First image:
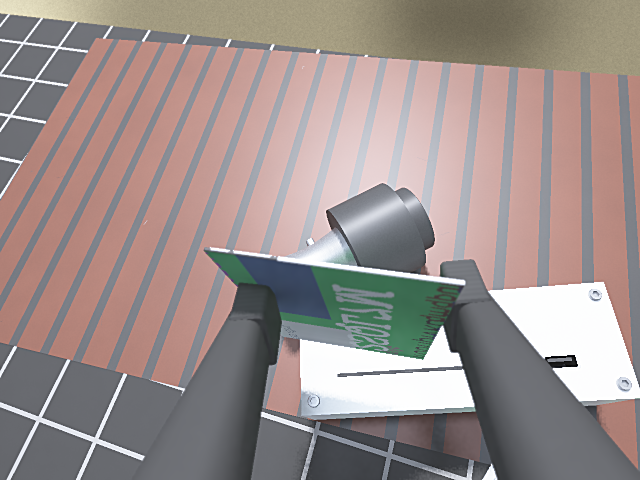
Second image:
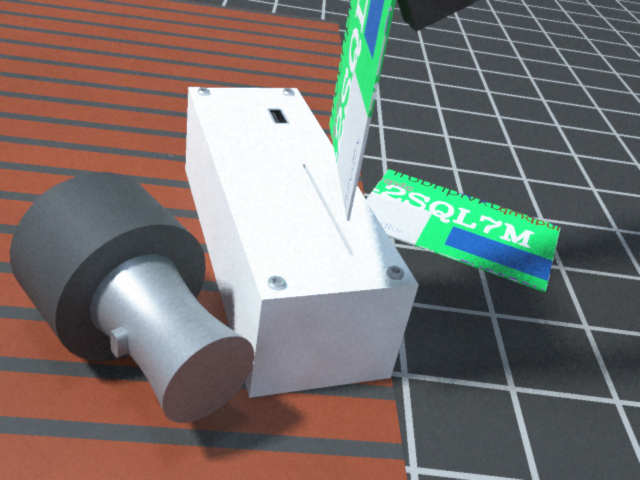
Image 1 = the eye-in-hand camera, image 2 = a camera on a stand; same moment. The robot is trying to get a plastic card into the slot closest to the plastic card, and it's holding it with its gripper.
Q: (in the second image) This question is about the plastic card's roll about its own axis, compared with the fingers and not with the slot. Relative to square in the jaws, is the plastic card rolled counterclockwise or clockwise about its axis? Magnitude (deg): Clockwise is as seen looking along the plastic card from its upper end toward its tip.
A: 13° clockwise
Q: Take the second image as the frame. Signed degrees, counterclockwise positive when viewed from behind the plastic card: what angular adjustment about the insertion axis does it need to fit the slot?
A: +13
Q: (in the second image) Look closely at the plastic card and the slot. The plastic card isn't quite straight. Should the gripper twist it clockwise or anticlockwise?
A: anticlockwise
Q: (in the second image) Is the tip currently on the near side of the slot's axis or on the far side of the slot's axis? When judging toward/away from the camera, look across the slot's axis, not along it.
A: Near side
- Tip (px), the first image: [351, 346]
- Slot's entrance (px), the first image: [400, 371]
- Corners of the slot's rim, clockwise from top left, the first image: [338, 373], [464, 365], [465, 369], [338, 377]
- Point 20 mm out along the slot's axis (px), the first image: [403, 364]
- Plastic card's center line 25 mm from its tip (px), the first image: [346, 332]
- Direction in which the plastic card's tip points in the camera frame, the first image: [0.12, 0.42, 0.90]
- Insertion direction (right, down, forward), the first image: [0.12, 0.42, 0.90]
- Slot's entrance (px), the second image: [326, 205]
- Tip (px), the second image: [338, 167]
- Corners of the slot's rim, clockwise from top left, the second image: [302, 165], [306, 165], [354, 253], [349, 254]
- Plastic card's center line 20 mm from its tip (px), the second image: [350, 104]
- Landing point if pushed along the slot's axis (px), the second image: [324, 241]
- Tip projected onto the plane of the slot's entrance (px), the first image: [354, 358]
